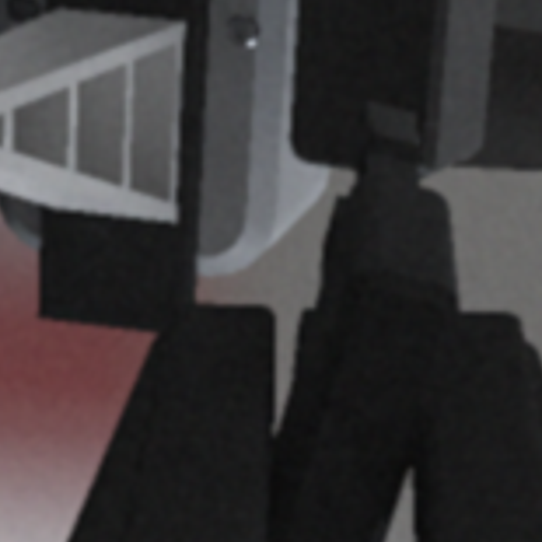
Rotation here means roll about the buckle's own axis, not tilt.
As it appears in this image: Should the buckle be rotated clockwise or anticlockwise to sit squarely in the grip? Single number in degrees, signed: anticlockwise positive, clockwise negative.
14

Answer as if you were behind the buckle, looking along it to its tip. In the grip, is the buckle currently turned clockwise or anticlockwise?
clockwise
